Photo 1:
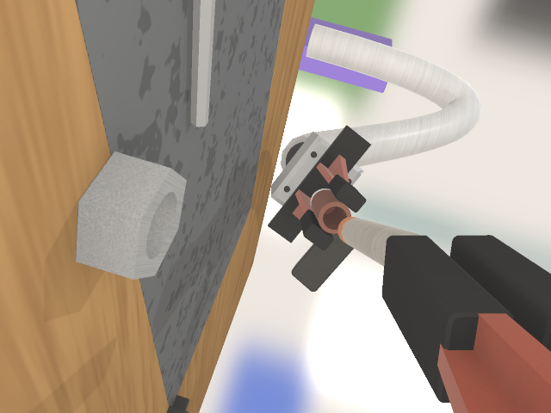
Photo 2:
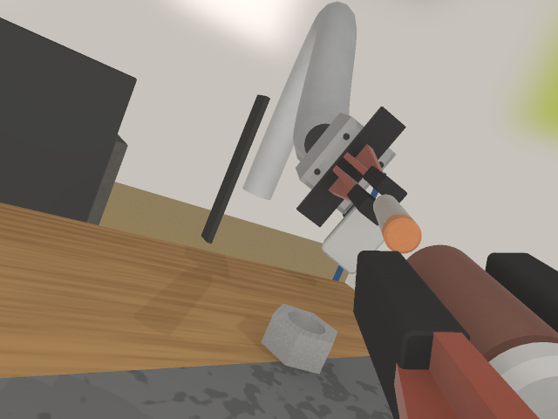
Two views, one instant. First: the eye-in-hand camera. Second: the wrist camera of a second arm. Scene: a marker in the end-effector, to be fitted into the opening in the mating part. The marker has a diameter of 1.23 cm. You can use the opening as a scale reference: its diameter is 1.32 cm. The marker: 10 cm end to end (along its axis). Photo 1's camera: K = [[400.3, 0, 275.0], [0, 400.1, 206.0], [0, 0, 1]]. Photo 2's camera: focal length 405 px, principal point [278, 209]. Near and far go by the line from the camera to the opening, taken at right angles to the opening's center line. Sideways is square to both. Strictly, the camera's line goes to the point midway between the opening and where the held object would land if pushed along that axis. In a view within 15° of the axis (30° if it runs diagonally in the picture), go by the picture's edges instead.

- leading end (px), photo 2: [402, 236]
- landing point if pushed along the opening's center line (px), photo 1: [335, 208]
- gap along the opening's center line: 41.9 mm
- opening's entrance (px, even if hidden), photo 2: [435, 281]
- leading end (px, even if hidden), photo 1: [351, 230]
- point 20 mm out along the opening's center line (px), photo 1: [341, 228]
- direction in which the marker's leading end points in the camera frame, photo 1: [-0.03, -0.04, 1.00]
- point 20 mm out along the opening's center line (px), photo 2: [410, 250]
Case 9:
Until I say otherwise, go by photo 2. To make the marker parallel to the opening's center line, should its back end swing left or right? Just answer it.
left
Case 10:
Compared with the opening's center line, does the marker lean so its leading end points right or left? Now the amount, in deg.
left, 3°
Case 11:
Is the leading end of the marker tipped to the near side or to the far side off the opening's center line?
near side
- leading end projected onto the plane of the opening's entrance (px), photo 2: [452, 293]
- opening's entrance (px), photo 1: [334, 218]
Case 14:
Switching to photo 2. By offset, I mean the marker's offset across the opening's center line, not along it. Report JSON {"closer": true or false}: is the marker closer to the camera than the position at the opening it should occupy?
{"closer": false}
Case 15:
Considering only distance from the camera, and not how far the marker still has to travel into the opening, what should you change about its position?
Move it closer to the camera
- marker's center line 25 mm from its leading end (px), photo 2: [395, 222]
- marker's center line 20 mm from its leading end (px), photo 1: [362, 235]
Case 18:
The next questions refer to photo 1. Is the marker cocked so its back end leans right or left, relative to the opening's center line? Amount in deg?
right, 1°
